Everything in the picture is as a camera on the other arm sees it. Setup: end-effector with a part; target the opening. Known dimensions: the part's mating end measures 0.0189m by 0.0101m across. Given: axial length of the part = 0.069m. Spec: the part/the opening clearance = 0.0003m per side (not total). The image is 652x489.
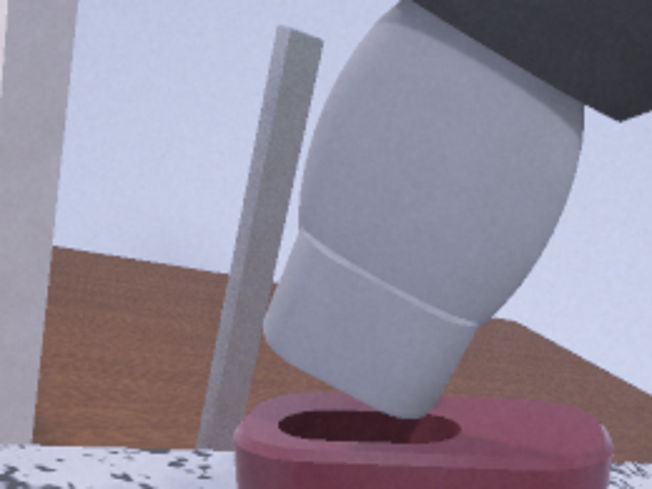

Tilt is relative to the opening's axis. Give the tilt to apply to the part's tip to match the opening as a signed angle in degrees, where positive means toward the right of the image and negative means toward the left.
+24°

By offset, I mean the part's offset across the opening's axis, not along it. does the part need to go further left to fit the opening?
no

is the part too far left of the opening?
yes

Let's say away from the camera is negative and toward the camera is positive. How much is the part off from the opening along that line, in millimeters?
+1.5 mm

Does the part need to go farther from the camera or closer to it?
Farther from the camera, by 1.5 mm.

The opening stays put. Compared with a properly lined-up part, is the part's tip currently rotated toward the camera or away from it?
The tip is rotated 12° away from the camera.

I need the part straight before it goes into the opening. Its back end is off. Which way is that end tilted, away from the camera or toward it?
Toward the camera.

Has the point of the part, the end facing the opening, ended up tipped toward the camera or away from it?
Away from it

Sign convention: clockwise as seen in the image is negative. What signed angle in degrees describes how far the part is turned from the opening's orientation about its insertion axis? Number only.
-4

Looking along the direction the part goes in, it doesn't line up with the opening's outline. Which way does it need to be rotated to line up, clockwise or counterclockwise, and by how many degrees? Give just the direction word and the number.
counterclockwise 4
